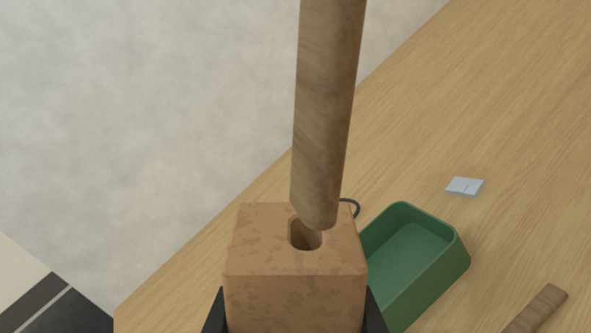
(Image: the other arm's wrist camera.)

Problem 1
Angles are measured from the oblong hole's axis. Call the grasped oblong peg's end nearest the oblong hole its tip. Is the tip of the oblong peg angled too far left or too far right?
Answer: Too far left

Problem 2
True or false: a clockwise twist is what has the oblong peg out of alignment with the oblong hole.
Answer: False

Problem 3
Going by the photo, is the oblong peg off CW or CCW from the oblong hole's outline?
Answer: It's off 21° CCW.

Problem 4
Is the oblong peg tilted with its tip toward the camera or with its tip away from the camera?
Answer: It's tilted 4° with its tip away from the camera.

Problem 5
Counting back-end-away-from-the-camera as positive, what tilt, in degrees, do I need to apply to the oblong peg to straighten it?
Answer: 4 degrees

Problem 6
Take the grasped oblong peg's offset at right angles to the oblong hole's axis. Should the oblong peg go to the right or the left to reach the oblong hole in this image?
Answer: The left

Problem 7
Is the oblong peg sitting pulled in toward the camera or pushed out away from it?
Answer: Pulled in toward the camera, 17.0 mm.

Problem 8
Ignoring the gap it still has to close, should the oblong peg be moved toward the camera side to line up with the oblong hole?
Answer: No

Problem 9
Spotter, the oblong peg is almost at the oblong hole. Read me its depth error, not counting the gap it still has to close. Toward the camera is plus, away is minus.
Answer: +17.0 mm
